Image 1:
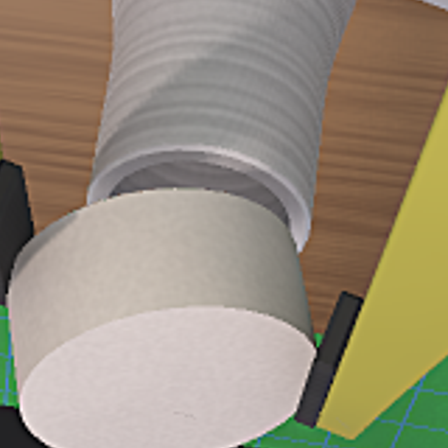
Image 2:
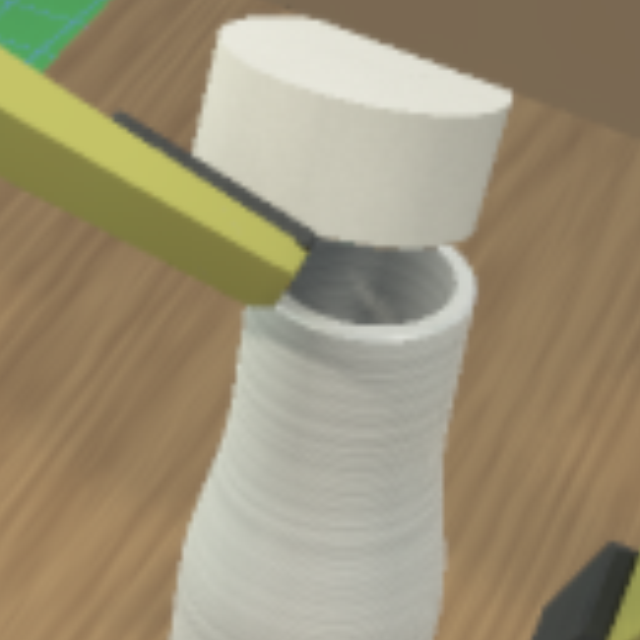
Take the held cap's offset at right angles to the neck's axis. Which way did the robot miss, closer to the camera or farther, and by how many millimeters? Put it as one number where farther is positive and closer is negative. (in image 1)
-3 mm
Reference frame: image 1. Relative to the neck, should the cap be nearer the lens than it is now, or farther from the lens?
Farther
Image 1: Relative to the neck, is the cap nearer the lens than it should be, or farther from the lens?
Nearer
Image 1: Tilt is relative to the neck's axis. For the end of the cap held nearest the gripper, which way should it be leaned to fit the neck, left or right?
left
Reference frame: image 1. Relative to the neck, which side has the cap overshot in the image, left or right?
Left
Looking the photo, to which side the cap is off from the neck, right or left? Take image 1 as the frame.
Left
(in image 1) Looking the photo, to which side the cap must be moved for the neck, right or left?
Right
